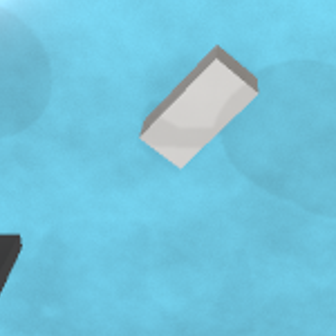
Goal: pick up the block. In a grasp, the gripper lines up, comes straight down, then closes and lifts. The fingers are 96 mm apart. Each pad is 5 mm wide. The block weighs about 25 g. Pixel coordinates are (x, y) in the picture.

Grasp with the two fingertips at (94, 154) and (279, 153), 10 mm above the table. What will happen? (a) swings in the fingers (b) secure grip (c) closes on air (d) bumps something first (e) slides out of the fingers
e
